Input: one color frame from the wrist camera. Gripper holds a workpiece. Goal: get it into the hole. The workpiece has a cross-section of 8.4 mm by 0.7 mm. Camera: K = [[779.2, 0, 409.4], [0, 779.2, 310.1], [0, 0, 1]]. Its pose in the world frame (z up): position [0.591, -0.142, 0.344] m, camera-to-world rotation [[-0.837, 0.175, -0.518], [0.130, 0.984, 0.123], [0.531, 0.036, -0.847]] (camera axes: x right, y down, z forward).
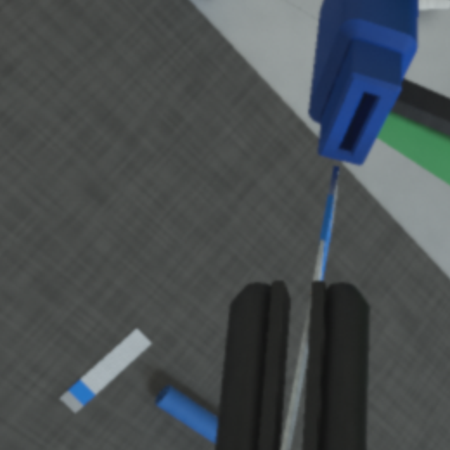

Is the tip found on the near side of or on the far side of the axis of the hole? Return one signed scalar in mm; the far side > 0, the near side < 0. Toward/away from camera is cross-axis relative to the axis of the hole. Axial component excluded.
+10.7

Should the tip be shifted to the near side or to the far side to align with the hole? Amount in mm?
near side, 10.7 mm

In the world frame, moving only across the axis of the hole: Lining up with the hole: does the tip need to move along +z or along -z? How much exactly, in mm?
+z, 9.2 mm

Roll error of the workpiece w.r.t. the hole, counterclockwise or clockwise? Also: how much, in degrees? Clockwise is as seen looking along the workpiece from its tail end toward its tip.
counterclockwise, 12.5 degrees

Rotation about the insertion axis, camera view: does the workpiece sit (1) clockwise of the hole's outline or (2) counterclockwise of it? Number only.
2

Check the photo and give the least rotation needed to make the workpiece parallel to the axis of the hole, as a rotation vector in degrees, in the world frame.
[2, -3, 3]

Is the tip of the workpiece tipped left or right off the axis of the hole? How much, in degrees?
right, 4.5 degrees

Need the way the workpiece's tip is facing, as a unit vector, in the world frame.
[-0.49, -0.78, -0.39]

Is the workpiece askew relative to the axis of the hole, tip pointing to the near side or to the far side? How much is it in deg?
near side, 0.6 degrees

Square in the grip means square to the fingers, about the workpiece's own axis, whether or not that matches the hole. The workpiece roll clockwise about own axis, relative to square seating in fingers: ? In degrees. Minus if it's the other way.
+8.3
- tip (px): [334, 188]
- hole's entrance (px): [357, 125]
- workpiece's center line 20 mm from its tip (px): [305, 342]
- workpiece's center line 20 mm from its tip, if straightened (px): [321, 342]
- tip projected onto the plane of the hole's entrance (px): [334, 187]
